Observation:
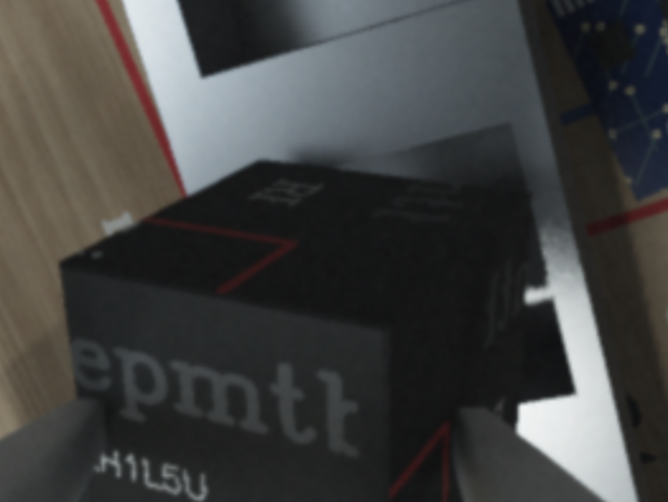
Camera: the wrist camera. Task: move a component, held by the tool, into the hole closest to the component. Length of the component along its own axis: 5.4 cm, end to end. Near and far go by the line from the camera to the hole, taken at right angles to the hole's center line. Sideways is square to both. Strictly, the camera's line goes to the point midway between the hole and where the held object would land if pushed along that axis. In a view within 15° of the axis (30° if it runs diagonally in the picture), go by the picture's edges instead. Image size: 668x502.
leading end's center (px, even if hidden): [389, 309]
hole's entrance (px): [405, 293]
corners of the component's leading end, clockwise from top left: [264, 161], [529, 194], [515, 458], [276, 401]
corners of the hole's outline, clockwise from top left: [236, 192], [510, 121], [578, 395], [315, 441]
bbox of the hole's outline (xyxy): [236, 121, 578, 441]
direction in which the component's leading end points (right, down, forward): [0.47, -0.37, 0.80]
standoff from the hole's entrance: 10.0 mm
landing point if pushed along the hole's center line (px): [398, 291]

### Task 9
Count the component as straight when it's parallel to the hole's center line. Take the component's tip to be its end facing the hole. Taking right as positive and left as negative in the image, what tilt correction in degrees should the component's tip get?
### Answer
-11°

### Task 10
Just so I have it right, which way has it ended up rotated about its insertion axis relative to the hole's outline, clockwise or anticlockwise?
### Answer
Clockwise

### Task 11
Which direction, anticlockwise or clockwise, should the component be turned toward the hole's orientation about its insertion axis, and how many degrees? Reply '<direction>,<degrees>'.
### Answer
anticlockwise,17

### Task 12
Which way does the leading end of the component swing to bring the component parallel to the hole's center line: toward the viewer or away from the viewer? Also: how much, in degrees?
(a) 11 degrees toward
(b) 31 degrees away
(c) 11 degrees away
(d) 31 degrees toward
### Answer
c

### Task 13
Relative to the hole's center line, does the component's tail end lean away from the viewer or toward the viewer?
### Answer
away
